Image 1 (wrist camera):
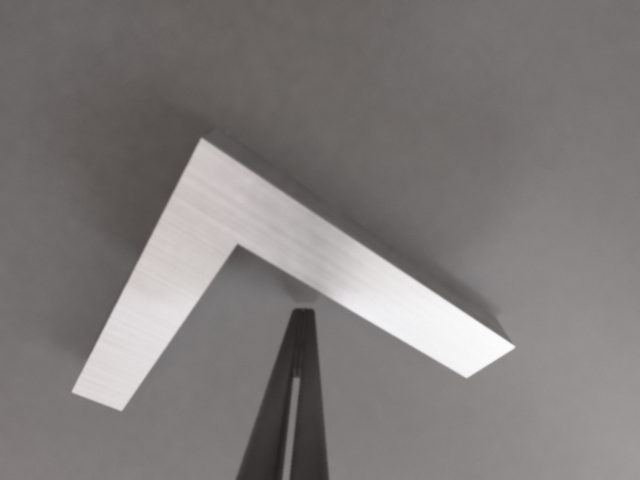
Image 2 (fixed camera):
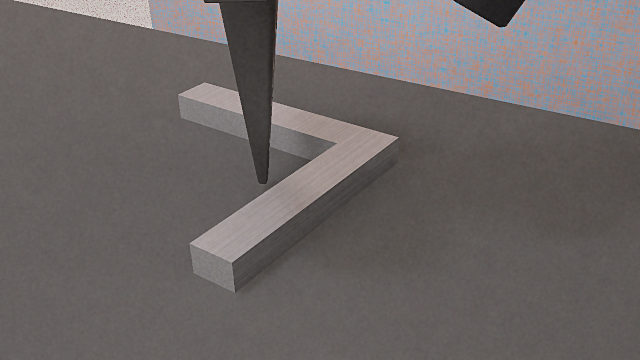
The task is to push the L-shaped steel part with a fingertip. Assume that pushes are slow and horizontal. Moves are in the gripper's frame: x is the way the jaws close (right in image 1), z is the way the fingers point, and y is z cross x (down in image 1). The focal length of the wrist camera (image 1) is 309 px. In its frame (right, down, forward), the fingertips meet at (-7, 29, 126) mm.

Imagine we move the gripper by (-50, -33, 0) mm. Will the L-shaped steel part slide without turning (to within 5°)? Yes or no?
Yes

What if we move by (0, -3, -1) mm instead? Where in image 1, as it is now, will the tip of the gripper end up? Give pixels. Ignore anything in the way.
(303, 307)
